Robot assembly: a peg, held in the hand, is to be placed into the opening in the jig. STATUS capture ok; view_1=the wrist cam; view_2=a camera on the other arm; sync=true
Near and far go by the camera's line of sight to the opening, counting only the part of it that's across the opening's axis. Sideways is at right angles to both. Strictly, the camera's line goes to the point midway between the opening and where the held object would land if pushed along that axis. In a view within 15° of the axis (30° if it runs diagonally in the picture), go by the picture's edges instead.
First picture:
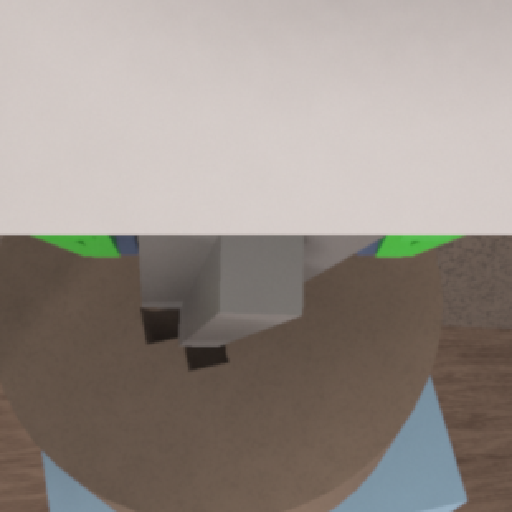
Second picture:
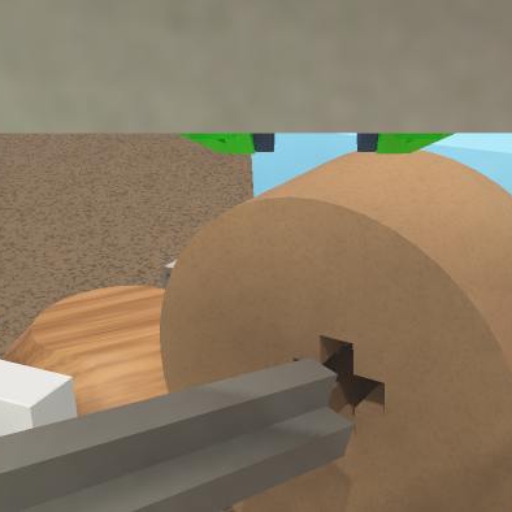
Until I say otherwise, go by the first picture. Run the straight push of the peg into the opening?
Not yet. Tilt the peg's tail end 4° left and 16° away from the camera, pivoting on its tip. Twist it 13° counterclockwise, as seen from its tail end. Move the peg 1.4 mm left and 1.4 mm towards the camera. Then guide it straight in.
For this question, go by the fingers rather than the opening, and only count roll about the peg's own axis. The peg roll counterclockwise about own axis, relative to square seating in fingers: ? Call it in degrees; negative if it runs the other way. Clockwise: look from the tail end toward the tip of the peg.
-1
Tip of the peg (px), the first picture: [199, 290]
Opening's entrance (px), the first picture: [198, 314]
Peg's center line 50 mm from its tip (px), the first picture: [217, 262]
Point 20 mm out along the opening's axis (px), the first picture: [190, 282]
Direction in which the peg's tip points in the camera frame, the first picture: [-0.11, 0.12, 0.99]
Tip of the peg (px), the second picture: [308, 413]
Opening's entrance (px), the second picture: [337, 386]
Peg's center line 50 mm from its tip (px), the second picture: [147, 468]
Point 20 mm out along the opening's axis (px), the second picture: [291, 429]
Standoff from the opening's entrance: 11.1 mm
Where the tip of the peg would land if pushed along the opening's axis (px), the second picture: [332, 390]
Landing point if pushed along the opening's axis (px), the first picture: [203, 307]
